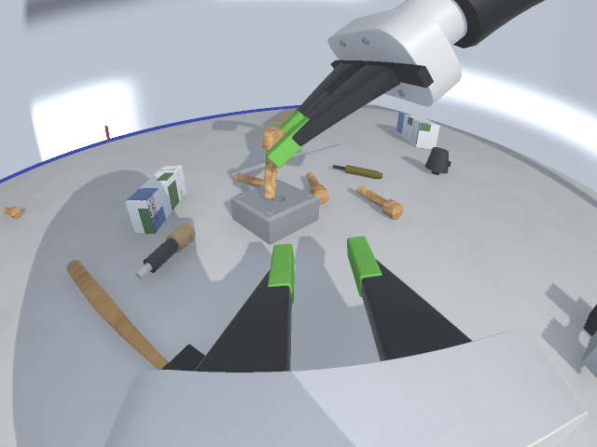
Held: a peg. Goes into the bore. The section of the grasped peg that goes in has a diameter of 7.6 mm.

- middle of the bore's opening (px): (278, 198)
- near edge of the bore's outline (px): (278, 202)
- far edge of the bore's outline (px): (277, 195)
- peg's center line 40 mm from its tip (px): (273, 136)
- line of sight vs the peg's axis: 64 degrees
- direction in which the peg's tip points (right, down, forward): [-0.11, 0.83, 0.55]
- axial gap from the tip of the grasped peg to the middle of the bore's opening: 3 mm
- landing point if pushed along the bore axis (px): (269, 199)
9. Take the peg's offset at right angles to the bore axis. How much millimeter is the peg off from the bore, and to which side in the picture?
6 mm to the left
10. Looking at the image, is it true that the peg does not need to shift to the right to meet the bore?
No
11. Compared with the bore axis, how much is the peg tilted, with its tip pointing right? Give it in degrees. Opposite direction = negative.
-5
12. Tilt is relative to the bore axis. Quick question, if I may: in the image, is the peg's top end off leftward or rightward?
It is off 5° rightward.
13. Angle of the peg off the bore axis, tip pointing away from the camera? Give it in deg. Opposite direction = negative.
-1
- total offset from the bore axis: 6 mm
